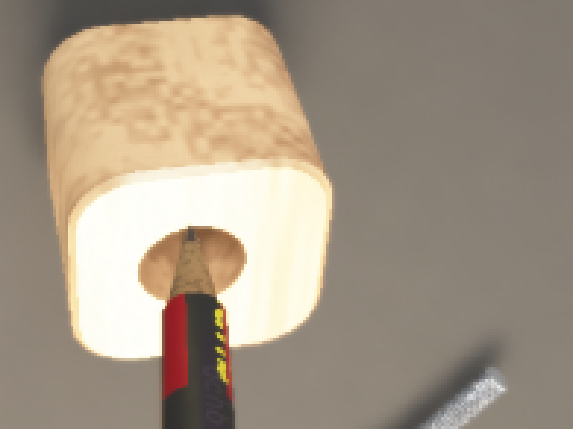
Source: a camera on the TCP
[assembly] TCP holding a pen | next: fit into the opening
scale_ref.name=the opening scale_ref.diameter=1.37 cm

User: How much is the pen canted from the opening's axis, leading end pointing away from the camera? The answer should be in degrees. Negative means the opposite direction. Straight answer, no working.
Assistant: 8

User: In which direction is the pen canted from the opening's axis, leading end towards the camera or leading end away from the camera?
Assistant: Away

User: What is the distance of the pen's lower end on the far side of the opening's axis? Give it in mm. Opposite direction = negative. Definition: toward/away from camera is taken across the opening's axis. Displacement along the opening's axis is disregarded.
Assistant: -13.6

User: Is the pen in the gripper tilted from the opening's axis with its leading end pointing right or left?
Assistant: Right

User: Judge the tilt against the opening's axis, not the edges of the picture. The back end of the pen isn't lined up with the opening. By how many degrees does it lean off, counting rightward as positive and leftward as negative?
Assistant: -8°
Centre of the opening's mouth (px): [192, 266]
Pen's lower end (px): [190, 227]
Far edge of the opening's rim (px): [201, 301]
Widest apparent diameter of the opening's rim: 111 px
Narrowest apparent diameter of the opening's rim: 74 px
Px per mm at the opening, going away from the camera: 5.5
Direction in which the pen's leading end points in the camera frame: [-0.03, -0.59, 0.81]
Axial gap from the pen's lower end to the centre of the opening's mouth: 6.5 mm
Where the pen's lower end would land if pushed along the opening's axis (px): [179, 187]
